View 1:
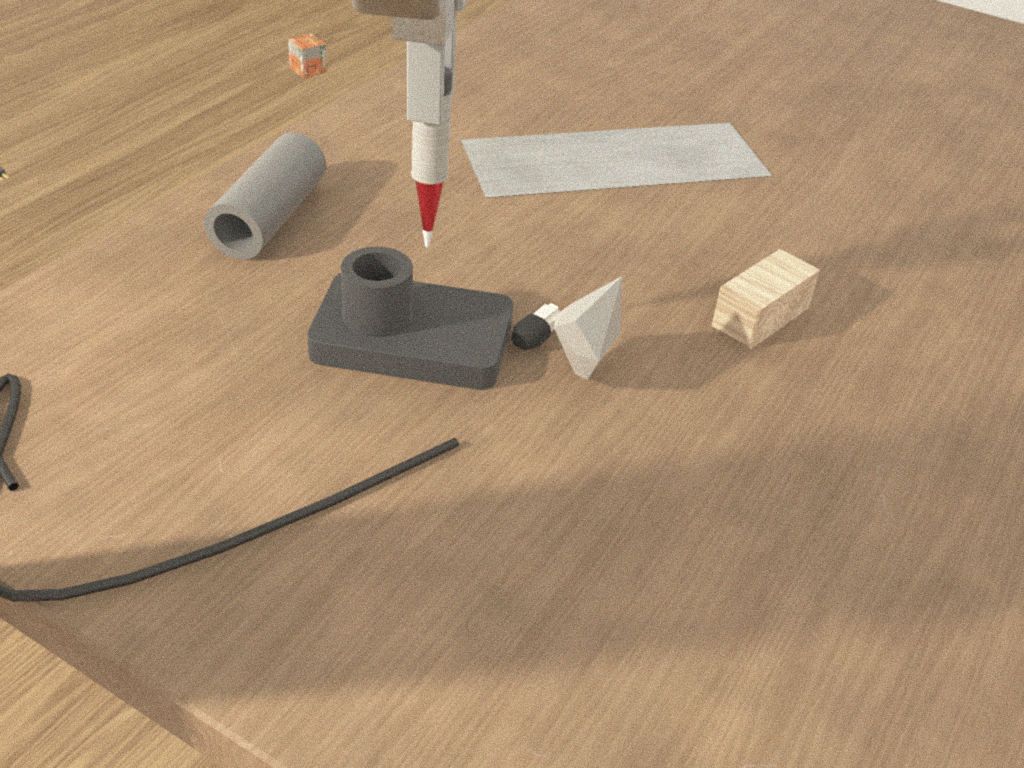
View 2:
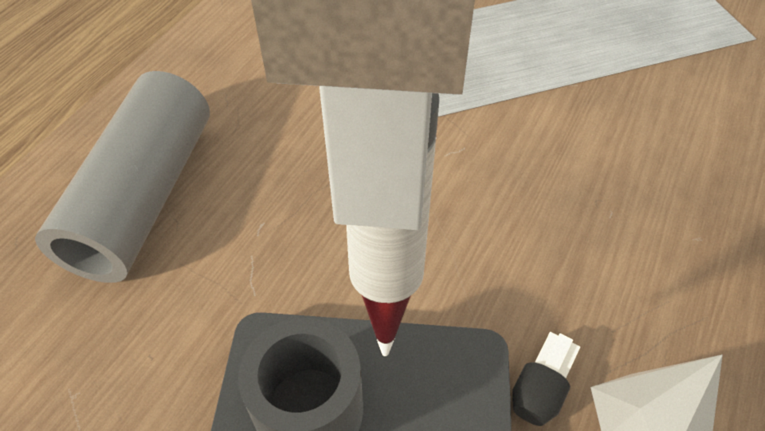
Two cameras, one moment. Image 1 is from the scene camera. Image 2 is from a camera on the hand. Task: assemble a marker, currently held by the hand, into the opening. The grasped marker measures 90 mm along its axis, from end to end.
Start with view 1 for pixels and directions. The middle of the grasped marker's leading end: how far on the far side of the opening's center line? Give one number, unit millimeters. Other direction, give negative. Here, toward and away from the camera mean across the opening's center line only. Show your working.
View 1: leading end at [427, 246], opening at [377, 266]
View 2: leading end at [385, 353], opening at [299, 371]
Let g be the gap along the axis, d the offset away from view 1's camera, and s the offset to the right in view 1
s ≈ 24.7 mm
In view 1 it looks 9.8 mm out along the axis: 0.82 g + 0.57 d - 0.01 s = 9.8
In view 2 it looks -1.5 mm out along the axis: 0.42 g + 0.9 d - 0.14 s = -1.5
Solving: g = 15.9 mm, d = -5.2 mm
Answer: -5.2
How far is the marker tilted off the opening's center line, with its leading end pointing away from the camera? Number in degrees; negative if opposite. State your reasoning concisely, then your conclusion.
Leading end at [427, 246]
50 mm back along its center line: [430, 153]
If it were straight, that would be at [429, 155]
The difference has a component of 2.8 px farther from the camera
At about 1.08 px/mm, that's 2.8 / 1.08 = 2.6 mm
Its upper end leans asin(2.6 / 50) = 3° that way, so its leading end points closer to the camera
Answer: -3
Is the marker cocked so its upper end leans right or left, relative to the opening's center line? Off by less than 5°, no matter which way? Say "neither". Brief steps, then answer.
Leading end at [427, 246]
50 mm back along its center line: [430, 153]
If it were straight, that would be at [429, 155]
The difference has a component of 1.3 px right
At about 2.17 px/mm, that's 1.3 / 2.17 = 0.6 mm
Its upper end leans asin(0.6 / 50) = 1° that way, so its leading end points left
Answer: neither
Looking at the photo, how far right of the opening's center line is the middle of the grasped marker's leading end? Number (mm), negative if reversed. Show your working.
Leading end at [427, 246], opening at [377, 266]
Gap along the axis ≈ 16.1 mm
Pushed straight in, it lands at [426, 273]
Its miss has a component of 49.7 px right
Scale that way ≈ 2.01 px/mm
Offset = 49.7 / 2.01 = 24.7 mm
Answer: 24.7
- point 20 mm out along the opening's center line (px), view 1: [376, 232]
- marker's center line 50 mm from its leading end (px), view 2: [387, 240]
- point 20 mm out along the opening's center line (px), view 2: [292, 341]
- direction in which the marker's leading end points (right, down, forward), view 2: [-0.01, 0.64, 0.77]
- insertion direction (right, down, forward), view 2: [0.00, 0.60, 0.80]
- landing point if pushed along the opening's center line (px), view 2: [385, 377]
